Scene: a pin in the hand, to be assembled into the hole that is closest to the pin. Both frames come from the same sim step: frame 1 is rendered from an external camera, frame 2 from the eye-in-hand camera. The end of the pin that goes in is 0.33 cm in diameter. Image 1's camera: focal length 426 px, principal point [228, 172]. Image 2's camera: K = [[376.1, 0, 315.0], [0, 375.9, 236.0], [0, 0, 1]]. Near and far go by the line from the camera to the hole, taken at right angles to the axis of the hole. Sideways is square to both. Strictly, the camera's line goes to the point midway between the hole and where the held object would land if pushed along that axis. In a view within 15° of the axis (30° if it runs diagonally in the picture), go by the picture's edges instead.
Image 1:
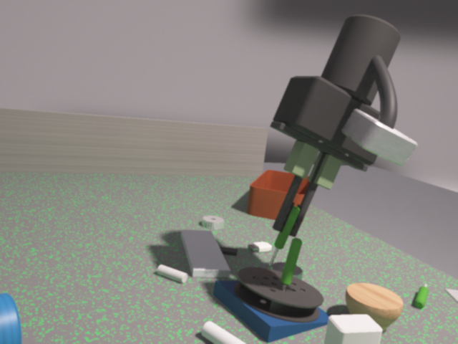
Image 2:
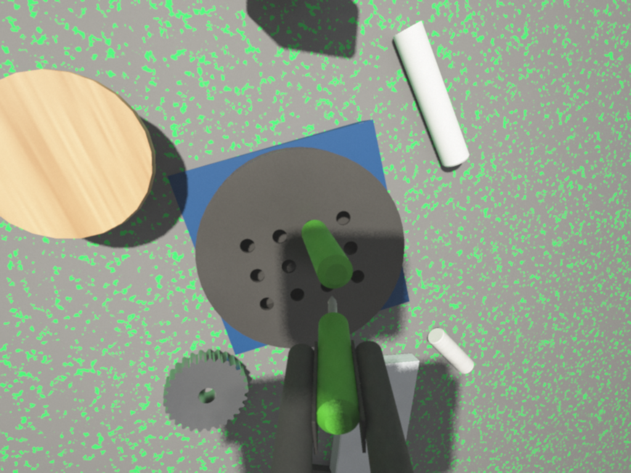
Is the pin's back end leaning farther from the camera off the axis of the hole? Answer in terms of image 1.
Yes
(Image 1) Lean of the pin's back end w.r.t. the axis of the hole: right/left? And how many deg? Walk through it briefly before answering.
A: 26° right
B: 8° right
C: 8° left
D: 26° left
Tip at [269, 267]
50 mm back along its center line: [289, 221]
If it were straight, that would be at [282, 220]
The difference has a component of 6.8 px right
At about 1.01 px/mm, that's 6.8 / 1.01 = 6.7 mm
Its back end leans asin(6.7 / 50) = 8° that way, so its tip points left
=> B
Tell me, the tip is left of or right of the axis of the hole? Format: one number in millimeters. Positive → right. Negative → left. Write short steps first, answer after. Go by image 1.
Tip at [269, 267], hole at [265, 278]
Gap along the axis ≈ 12.2 mm
Pushed straight in, it lands at [266, 278]
Its miss has a component of 0.7 px right
Scale that way ≈ 1.0 px/mm
Offset = 0.7 / 1.0 = 0.7 mm
=> 0.7
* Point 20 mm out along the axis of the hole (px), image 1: [270, 259]
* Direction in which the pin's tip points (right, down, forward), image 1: [-0.40, 0.92, 0.03]
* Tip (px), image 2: [331, 296]
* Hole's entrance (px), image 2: [327, 285]
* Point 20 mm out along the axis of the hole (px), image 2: [336, 306]
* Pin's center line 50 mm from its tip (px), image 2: [336, 376]
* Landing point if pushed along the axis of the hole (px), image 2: [326, 284]
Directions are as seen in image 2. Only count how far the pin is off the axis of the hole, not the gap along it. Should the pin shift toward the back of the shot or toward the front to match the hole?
Toward the back
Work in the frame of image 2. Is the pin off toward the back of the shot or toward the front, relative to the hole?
Toward the front
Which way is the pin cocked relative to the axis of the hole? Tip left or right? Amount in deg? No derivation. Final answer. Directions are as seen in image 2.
Right, 9°
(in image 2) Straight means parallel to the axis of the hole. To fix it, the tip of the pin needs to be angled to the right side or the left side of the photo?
It needs to be angled to the left side.
